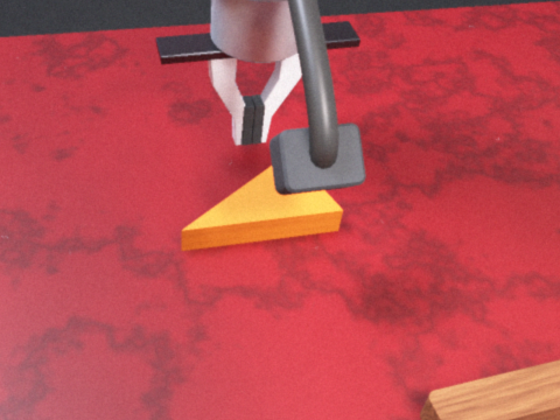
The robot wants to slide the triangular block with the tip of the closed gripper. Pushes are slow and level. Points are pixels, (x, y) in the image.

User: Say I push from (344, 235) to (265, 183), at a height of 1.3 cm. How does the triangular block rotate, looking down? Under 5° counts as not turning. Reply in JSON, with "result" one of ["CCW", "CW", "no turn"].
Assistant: {"result": "CCW"}
